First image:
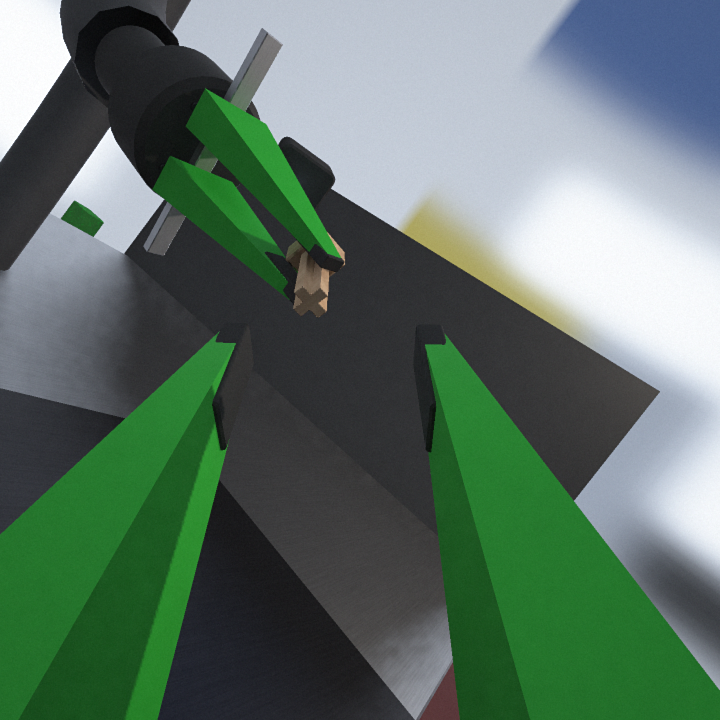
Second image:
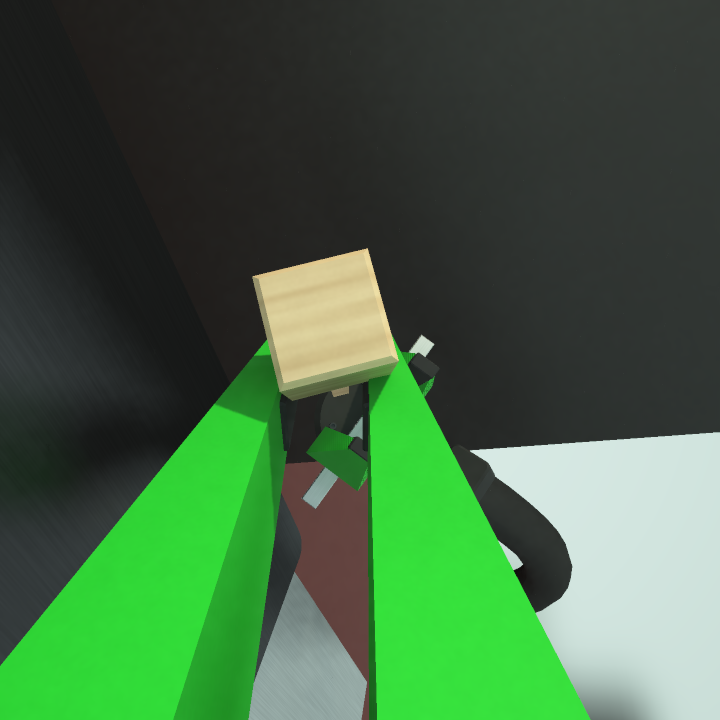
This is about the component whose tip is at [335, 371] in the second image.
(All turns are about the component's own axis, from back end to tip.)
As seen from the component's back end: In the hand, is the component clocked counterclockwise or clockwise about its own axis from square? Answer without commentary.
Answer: counterclockwise
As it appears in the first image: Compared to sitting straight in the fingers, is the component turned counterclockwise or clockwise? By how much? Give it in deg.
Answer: 15 degrees clockwise
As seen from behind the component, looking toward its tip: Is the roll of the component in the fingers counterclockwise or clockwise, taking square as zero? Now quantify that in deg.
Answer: 15 degrees counterclockwise
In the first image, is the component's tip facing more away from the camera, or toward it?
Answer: toward
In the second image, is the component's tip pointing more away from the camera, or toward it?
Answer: away
